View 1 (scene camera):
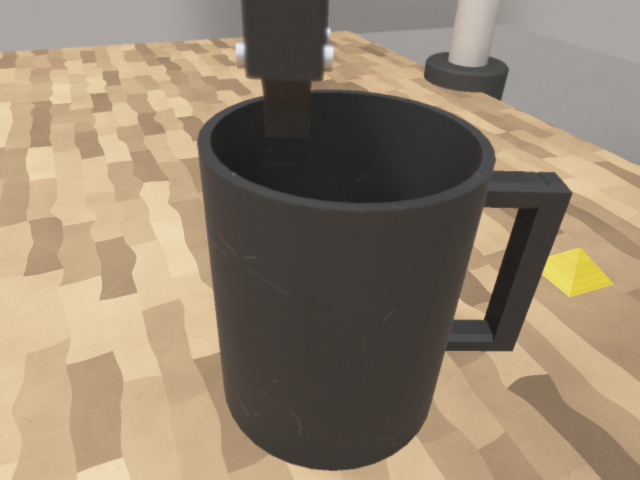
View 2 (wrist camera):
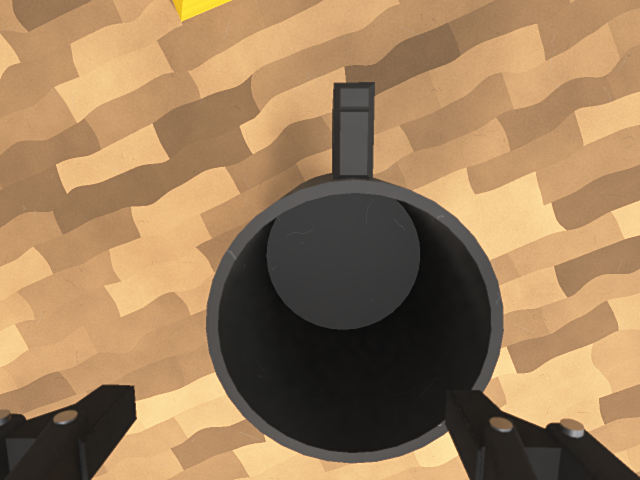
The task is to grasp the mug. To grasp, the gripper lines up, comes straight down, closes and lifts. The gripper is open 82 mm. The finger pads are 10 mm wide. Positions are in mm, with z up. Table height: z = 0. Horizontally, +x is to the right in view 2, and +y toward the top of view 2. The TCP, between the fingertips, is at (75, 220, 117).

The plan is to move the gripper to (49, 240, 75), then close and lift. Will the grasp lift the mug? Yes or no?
Yes

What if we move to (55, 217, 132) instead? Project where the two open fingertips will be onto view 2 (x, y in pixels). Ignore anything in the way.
(23, 445) and (375, 451)

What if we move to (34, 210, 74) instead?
(78, 363) and (301, 366)
